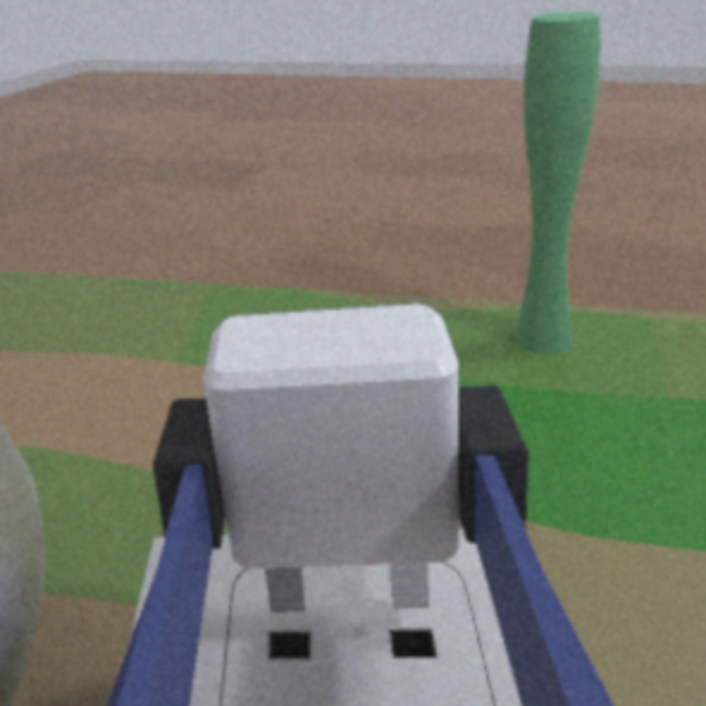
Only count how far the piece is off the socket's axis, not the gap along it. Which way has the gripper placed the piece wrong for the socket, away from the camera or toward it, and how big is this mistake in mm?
Away from the camera, 3.8 mm.
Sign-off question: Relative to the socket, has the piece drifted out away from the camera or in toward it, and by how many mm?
Out away from the camera, 3.8 mm
